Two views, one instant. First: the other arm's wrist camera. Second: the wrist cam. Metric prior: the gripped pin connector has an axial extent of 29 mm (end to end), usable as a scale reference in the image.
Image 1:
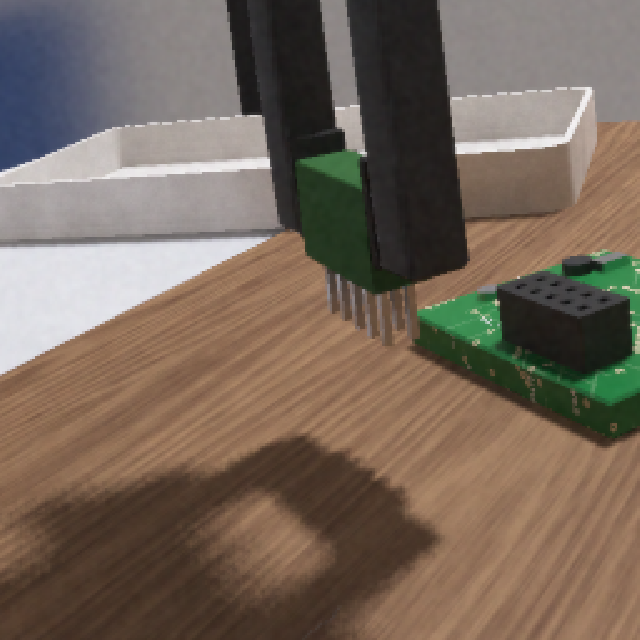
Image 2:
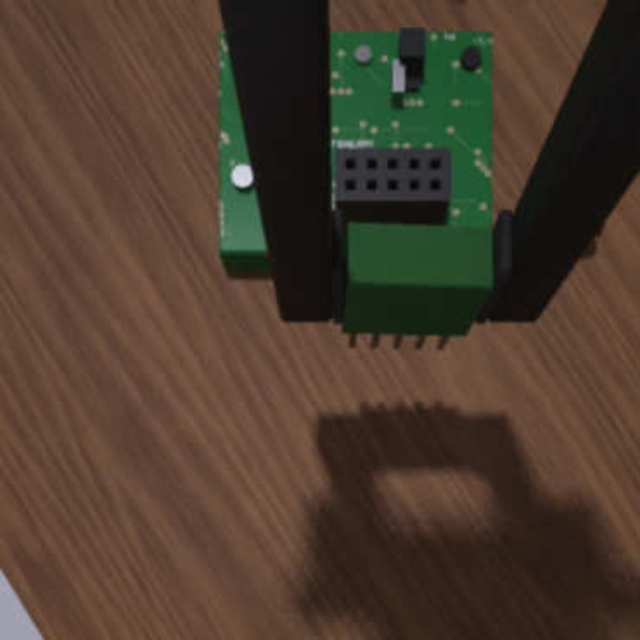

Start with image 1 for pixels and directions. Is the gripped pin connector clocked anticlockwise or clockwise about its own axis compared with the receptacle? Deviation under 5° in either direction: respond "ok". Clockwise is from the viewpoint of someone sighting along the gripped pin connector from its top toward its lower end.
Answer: ok
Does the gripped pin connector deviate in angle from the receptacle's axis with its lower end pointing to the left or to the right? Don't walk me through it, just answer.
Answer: Left
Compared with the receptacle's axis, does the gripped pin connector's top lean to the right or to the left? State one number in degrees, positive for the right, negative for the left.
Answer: 2
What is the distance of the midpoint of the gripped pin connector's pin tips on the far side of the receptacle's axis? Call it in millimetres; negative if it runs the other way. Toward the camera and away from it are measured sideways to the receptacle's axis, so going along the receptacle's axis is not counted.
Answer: -21.1
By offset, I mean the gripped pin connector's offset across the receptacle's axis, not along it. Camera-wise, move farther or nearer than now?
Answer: Farther
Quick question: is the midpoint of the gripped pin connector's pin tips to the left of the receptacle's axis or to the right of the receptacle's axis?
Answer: Left
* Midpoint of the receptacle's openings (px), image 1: [560, 292]
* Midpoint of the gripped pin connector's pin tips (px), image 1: [373, 324]
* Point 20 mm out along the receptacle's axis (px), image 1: [550, 195]
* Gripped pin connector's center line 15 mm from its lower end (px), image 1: [364, 244]
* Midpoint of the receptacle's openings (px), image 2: [393, 174]
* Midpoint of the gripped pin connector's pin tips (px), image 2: [395, 334]
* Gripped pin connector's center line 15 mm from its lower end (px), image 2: [407, 297]
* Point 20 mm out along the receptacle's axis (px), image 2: [402, 99]
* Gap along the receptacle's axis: 5.9 mm
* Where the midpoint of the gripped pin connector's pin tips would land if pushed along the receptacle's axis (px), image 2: [393, 346]
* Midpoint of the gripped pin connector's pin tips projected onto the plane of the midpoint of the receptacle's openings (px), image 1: [377, 354]
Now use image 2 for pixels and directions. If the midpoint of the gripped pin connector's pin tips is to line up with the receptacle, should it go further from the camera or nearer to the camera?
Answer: Further
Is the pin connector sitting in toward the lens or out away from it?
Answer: in
